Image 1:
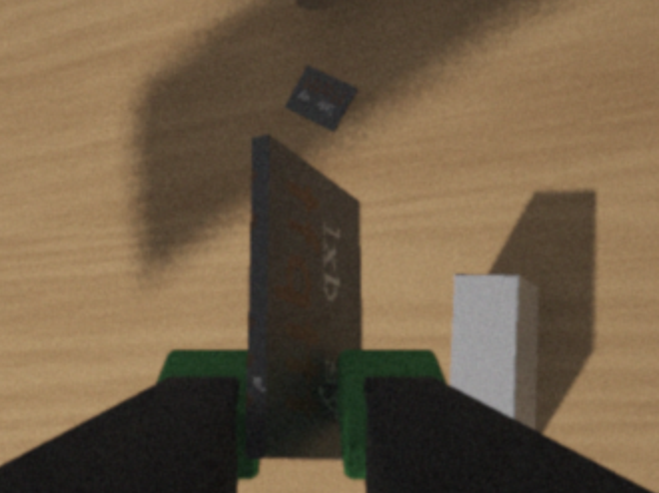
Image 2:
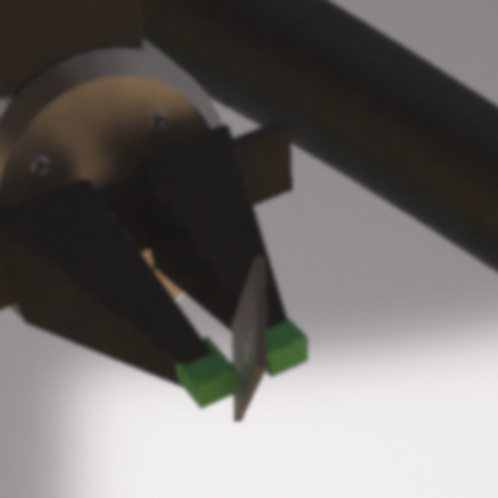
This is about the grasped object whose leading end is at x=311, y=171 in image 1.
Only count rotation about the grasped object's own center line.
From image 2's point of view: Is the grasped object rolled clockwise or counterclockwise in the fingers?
Clockwise
